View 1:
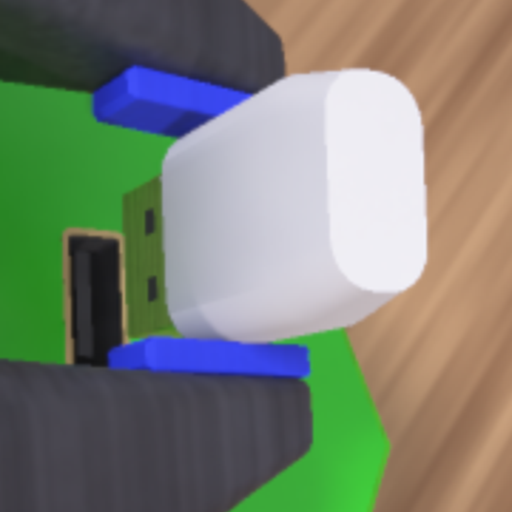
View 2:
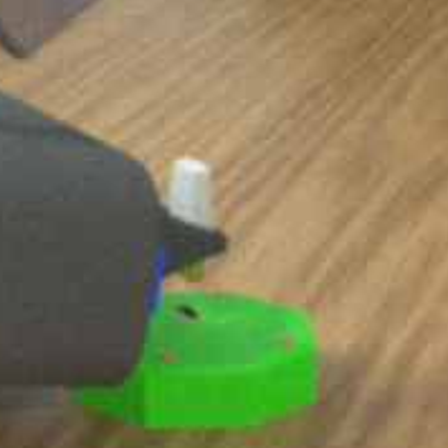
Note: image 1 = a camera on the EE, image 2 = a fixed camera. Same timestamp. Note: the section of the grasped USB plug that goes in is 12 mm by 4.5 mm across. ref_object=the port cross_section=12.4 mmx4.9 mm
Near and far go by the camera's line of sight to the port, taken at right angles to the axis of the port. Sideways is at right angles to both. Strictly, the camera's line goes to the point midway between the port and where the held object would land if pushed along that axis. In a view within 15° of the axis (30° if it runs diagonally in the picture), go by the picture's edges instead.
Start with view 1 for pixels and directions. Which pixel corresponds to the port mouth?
(96, 303)

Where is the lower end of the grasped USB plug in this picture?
(148, 268)

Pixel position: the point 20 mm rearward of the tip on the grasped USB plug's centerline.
(265, 223)

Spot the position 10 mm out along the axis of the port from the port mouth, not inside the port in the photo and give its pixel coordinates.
(139, 282)

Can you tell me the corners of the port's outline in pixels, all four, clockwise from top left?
(68, 233), (119, 238), (124, 371), (72, 369)

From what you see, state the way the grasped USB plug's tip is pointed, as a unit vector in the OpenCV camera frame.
[-0.57, 0.03, 0.82]

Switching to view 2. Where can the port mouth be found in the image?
(187, 311)

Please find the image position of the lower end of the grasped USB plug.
(188, 276)

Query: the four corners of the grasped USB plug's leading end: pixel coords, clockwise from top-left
(172, 271), (186, 269), (203, 282), (189, 284)

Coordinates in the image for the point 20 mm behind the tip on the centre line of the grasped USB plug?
(190, 211)

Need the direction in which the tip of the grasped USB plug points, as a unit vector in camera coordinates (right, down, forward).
[0.00, 0.89, 0.46]

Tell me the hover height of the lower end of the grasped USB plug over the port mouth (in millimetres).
10.2

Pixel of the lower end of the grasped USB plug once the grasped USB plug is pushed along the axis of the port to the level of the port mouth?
(187, 310)

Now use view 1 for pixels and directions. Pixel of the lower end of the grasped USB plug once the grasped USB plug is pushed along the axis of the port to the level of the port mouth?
(104, 290)

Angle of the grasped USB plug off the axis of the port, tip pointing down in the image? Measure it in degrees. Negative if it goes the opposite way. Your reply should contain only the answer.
-2

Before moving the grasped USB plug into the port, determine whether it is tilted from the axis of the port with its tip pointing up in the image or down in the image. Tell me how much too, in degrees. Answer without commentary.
2° up

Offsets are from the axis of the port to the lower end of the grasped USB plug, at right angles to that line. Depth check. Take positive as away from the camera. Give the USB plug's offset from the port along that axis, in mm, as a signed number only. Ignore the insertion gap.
+1.3
